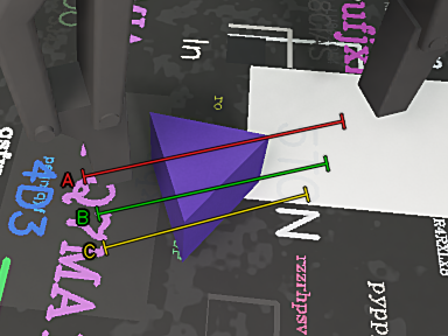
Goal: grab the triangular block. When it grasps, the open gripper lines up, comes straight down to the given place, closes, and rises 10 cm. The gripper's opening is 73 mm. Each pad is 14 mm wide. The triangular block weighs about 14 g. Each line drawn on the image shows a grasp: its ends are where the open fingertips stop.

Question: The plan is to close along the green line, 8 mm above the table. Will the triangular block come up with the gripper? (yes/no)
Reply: yes
